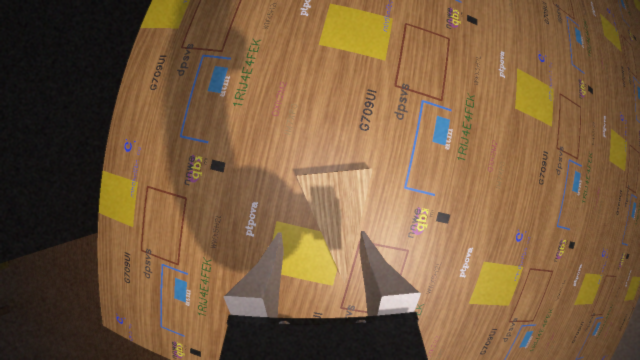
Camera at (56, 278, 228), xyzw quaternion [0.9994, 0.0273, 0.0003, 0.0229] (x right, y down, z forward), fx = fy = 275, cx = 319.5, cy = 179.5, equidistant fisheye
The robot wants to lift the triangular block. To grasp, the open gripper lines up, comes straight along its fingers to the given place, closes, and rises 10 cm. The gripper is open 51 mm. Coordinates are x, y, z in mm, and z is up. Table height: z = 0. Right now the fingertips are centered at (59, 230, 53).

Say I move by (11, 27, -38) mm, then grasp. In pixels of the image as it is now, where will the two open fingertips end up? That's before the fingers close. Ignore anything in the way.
(305, 195) and (369, 194)

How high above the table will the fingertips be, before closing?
15 mm

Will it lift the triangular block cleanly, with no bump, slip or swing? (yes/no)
no
